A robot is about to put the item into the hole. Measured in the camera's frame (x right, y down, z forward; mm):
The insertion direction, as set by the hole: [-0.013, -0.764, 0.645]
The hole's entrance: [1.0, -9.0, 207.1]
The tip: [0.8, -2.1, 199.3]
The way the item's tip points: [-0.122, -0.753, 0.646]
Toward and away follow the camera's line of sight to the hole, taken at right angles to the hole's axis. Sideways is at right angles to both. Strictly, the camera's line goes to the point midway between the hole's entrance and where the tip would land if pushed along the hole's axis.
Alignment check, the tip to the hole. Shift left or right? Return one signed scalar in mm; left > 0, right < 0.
-0.3
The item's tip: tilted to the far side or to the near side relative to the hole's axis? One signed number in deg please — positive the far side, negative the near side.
0
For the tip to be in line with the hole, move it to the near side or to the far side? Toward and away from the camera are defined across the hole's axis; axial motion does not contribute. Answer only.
Far side
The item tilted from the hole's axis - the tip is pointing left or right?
Left
